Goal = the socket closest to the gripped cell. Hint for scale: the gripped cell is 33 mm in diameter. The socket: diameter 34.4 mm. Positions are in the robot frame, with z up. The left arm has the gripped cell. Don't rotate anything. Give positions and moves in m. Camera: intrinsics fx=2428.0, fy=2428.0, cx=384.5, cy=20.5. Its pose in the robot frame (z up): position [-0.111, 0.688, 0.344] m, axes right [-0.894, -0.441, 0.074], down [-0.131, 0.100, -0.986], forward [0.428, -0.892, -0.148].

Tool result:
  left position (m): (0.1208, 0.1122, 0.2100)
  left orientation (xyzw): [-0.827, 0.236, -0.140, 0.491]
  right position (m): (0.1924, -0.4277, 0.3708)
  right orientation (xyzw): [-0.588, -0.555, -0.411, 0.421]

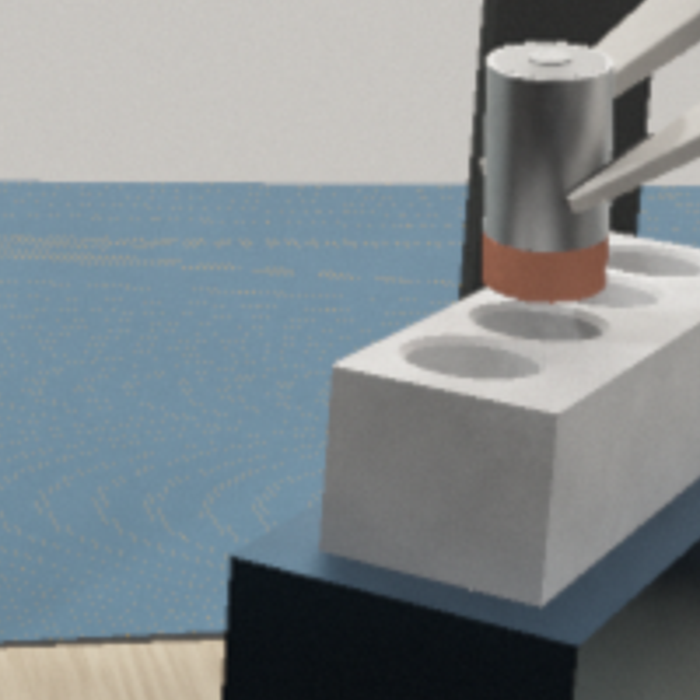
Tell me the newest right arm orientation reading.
[-0.588, -0.555, -0.411, 0.421]
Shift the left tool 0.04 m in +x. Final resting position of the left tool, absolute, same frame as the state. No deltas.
(0.1608, 0.1122, 0.2100)
